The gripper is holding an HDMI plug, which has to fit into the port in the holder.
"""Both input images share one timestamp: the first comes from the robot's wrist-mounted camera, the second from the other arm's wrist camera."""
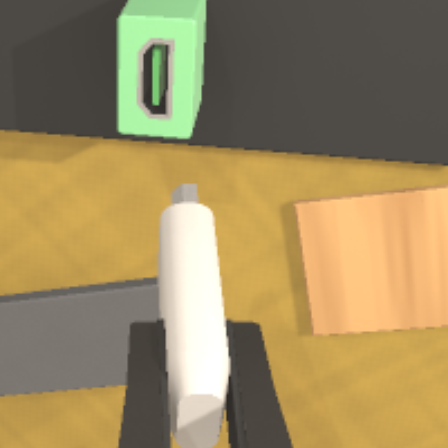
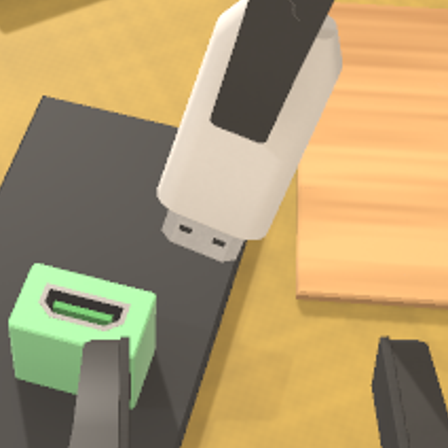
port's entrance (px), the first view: [155, 79]
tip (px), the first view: [182, 211]
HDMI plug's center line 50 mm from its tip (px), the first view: [198, 419]
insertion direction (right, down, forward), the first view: [0.18, -0.54, 0.82]
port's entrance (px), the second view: [82, 308]
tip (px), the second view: [198, 244]
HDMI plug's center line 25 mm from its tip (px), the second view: [240, 140]
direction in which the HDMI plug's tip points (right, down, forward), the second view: [-0.24, 0.64, 0.73]
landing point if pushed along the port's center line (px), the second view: [194, 298]
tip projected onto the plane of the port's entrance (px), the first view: [192, 171]
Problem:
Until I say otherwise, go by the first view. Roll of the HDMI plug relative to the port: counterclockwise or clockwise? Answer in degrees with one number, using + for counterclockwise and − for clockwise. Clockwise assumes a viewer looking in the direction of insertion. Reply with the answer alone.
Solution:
-1
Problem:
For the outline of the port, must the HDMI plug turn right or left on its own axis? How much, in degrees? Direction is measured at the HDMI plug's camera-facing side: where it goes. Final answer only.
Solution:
left, 1°
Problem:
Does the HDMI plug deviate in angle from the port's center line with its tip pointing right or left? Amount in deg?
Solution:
left, 13°
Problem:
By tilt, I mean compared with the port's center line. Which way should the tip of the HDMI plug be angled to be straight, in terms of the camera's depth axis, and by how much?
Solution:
Away from the camera, 8°
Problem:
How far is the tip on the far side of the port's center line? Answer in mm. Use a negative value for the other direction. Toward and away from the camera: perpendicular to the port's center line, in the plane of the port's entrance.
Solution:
16.5
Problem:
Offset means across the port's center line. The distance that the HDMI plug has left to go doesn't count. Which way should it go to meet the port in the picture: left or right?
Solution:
Left
